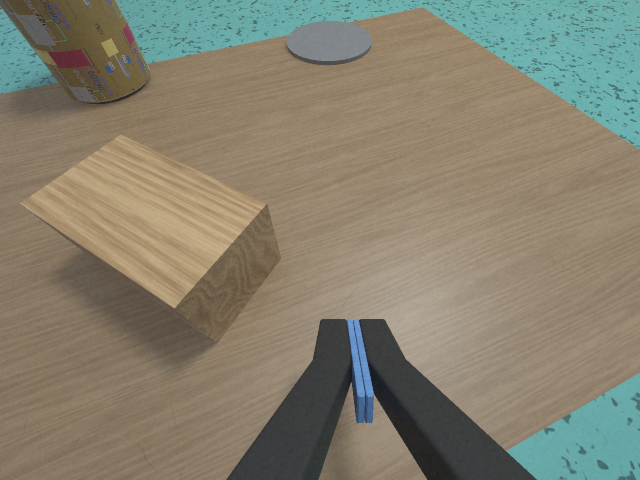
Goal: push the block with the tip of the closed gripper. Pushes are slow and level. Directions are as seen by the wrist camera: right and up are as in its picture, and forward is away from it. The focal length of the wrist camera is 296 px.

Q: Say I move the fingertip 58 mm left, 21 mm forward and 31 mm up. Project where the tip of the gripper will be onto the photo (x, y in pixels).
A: (215, 246)

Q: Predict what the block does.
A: It slides along with almost no turn.
